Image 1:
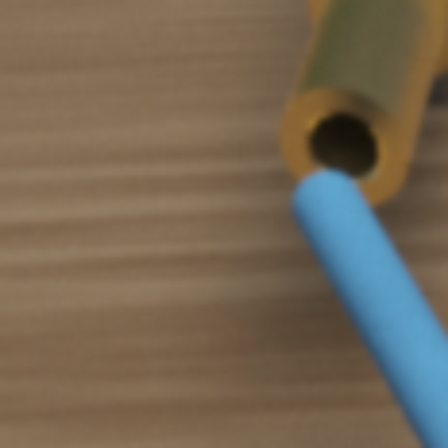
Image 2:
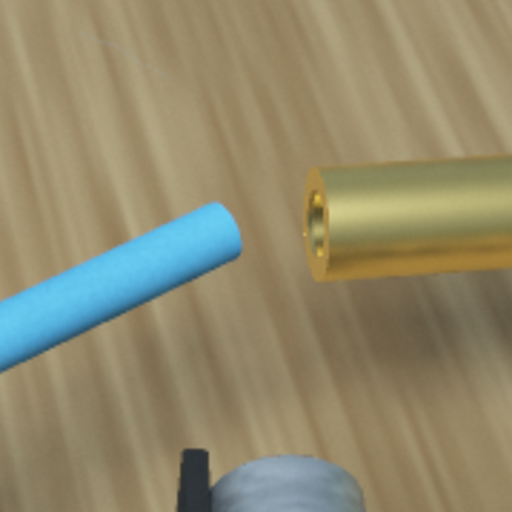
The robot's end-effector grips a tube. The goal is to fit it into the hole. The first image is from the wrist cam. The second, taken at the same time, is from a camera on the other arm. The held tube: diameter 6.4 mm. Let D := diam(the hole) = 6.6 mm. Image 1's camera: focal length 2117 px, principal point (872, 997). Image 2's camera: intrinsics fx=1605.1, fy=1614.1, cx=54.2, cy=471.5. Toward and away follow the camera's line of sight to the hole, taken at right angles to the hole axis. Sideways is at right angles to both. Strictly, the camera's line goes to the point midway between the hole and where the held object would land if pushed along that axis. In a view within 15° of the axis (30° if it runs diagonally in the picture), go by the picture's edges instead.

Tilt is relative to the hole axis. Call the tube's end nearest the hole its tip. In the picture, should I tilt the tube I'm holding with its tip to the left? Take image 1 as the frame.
No
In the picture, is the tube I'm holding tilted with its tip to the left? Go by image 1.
Yes
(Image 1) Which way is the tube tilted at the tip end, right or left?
Left
